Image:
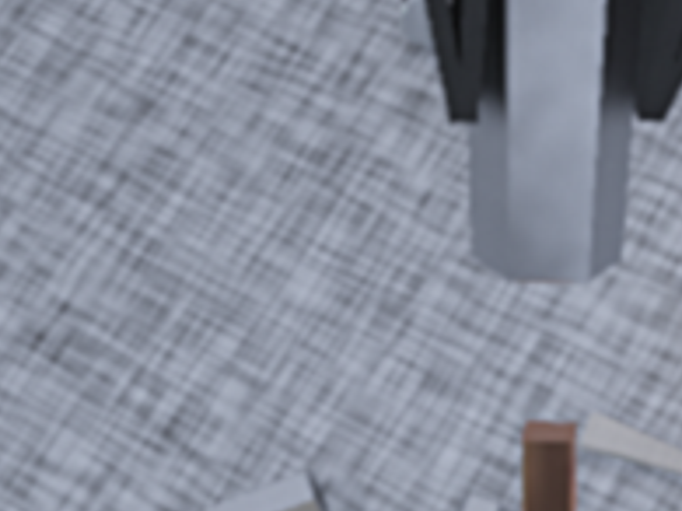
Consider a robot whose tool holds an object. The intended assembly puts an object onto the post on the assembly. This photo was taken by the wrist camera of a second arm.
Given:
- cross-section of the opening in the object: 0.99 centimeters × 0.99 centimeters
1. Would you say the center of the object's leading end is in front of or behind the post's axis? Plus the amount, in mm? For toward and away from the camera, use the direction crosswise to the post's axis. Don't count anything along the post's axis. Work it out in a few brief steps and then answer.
Leading end at (546,259), post at (549,430)
Gap along the axis ≈ 29.5 mm
Pushed straight on, it lands at (546,441)
Its miss has a component of 10.8 px toward the viewer
Scale that way ≈ 2.2 px/mm
Offset = 10.8 / 2.2 = 4.9 mm
Final answer: in front, 4.9 mm
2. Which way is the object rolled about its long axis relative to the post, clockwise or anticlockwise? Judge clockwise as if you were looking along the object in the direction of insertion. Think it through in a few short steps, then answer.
Across its leading end, its midline runs from (475,258) to (617,261)
Matched to the post, that would run from (475,255) to (618,263)
So it's rolled about 5° anticlockwise
Final answer: anticlockwise
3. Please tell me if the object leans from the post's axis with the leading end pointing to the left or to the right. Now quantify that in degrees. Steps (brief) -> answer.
Leading end at (546,259)
30 mm back along its center line: (553,30)
If it were straight, that would be at (546,27)
The difference has a component of 6.3 px to the right
At about 7.45 px/mm, that's 6.3 / 7.45 = 0.8 mm
Its tail end leans asin(0.8 / 30) = 2° that way, so its leading end points to the left
Final answer: left, 2°
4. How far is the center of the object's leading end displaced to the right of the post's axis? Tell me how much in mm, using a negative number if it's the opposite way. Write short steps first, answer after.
Leading end at (546,259), post at (549,430)
Gap along the axis ≈ 29.5 mm
Pushed straight on, it lands at (546,441)
Its miss has a component of 3.1 px to the left
Scale that way ≈ 5.79 px/mm
Offset = 3.1 / 5.79 = 0.5 mm
Final answer: -0.5
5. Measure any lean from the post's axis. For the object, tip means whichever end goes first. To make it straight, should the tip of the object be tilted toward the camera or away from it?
The tip should be tilted 7° toward the camera.
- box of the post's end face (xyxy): [520, 420, 578, 442]
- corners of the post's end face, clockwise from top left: (525,420), (578,421), (575,442), (520,440)
